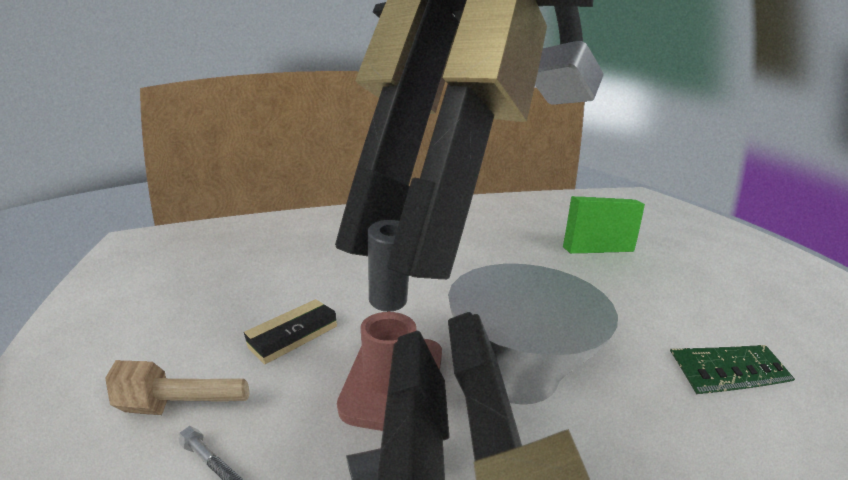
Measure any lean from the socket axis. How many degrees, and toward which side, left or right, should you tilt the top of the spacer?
2 degrees, left

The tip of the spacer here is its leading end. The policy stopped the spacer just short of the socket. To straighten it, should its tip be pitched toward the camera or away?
Its tip should be pitched toward the camera.
